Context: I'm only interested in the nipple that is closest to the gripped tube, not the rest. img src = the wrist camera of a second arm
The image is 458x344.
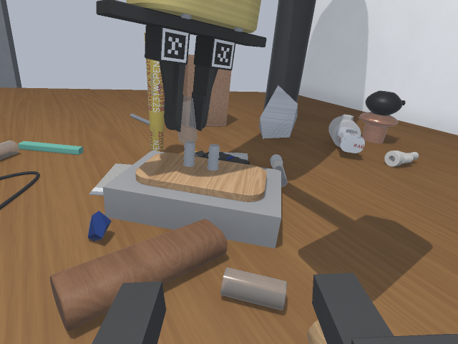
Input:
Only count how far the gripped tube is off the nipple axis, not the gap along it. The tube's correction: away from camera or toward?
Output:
Away from the camera.
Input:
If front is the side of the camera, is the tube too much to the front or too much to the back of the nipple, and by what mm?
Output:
Too much to the front, 3.8 mm.
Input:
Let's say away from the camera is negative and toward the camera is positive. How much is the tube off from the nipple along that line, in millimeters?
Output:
+3.8 mm
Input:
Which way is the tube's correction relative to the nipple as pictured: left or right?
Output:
Right
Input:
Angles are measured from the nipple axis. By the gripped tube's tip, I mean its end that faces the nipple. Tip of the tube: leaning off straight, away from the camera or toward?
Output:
Away
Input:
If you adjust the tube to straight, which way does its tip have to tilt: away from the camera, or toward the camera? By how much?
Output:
Toward the camera, 5.6 degrees
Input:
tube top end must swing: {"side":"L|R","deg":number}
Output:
{"side":"R","deg":8.8}
